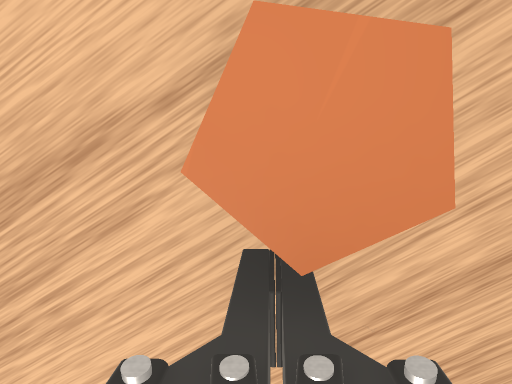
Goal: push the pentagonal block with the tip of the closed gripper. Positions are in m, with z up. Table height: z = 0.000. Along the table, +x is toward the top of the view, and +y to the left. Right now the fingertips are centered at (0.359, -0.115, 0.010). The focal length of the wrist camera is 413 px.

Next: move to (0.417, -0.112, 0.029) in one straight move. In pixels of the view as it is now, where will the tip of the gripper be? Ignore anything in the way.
(264, 40)

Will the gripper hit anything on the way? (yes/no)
yes
